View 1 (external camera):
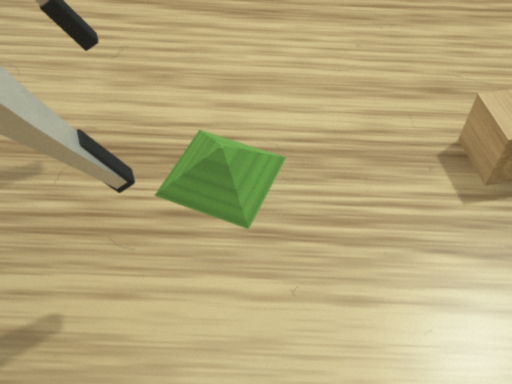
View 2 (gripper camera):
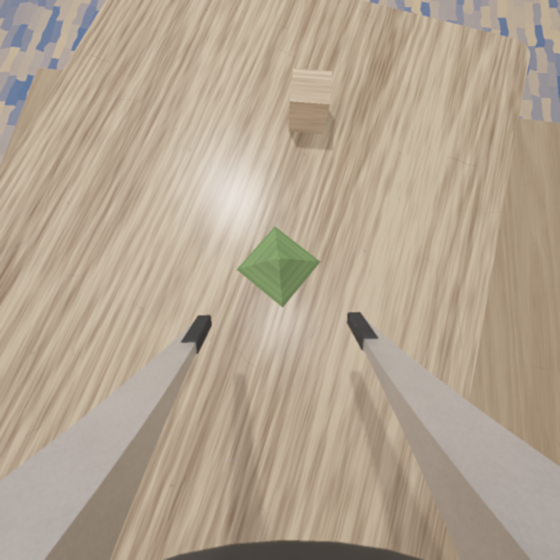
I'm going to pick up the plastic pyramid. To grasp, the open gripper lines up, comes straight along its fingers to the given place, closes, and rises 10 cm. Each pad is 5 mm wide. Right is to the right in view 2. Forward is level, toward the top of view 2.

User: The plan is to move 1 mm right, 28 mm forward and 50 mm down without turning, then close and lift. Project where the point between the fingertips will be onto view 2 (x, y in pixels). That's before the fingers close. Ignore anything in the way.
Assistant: [280, 286]

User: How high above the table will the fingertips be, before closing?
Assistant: 8 mm

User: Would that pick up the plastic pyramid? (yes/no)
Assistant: no
